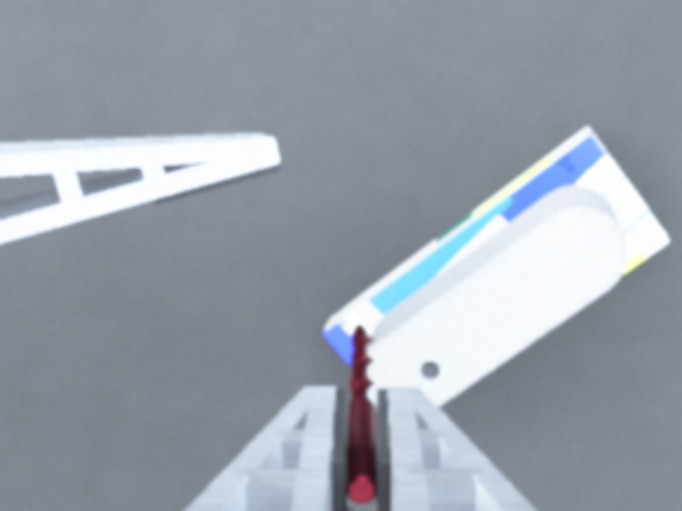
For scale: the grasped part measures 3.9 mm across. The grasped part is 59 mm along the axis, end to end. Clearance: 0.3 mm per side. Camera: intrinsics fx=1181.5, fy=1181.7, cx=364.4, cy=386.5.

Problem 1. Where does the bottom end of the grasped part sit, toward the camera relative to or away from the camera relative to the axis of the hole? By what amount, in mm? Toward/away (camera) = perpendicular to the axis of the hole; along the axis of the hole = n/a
20.1 mm toward
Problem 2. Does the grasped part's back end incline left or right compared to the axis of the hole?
right
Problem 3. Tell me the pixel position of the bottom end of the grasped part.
(362, 332)
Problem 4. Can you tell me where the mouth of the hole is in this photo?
(430, 370)
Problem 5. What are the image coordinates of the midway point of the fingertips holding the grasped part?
(361, 430)
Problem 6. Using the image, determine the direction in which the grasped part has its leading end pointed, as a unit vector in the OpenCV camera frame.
[0.00, -0.38, 0.93]
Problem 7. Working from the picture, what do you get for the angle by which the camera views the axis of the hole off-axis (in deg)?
21
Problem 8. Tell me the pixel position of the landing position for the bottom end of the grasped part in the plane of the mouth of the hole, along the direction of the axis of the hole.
(387, 264)
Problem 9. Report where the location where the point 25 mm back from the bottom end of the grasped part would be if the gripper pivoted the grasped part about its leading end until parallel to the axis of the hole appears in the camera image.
(342, 386)
